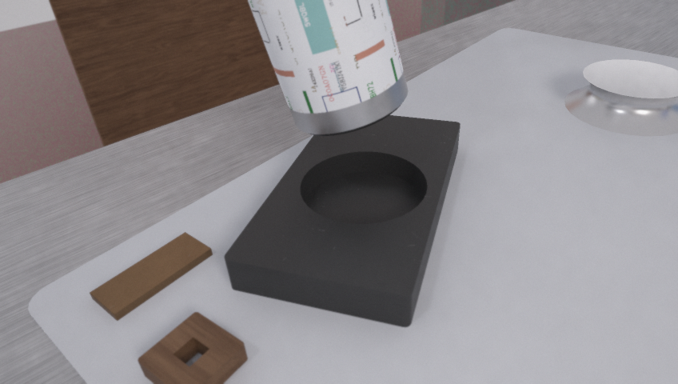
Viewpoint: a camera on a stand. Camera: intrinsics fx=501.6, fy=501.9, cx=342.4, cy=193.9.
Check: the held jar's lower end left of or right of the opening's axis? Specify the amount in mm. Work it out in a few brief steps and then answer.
Lower end at (351, 108), opening at (363, 184)
Gap along the axis ≈ 30.9 mm
Pushed straight in, it lands at (354, 163)
Its miss has a component of 8.5 px left
Scale that way ≈ 2.01 px/mm
Offset = 8.5 / 2.01 = 4.2 mm
=> 4.2 mm left
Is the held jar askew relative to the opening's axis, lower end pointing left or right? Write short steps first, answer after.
Lower end at (351, 108)
30 mm back along its center line: (333, 48)
If it were straight, that would be at (349, 46)
The difference has a component of 16.2 px left
At about 2.25 px/mm, that's 16.2 / 2.25 = 7.2 mm
Its tail end leans asin(7.2 / 30) = 14° that way, so its lower end points right
=> right
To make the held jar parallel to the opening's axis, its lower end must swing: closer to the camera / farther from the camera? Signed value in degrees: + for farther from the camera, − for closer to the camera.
3
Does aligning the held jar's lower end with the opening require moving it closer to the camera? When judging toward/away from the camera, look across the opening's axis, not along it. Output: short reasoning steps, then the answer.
Lower end at (351, 108), opening at (363, 184)
Gap along the axis ≈ 30.9 mm
Pushed straight in, it lands at (354, 163)
Its miss has a component of 21.1 px farther from the camera
Scale that way ≈ 1.1 px/mm
Offset = 21.1 / 1.1 = 19.2 mm
=> yes
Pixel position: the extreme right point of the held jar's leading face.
(404, 93)
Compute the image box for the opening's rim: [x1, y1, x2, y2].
[300, 151, 427, 223]
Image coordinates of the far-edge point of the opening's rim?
(361, 151)
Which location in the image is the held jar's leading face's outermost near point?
(351, 132)
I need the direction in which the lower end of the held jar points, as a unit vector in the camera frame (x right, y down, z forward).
[0.29, 0.81, 0.52]
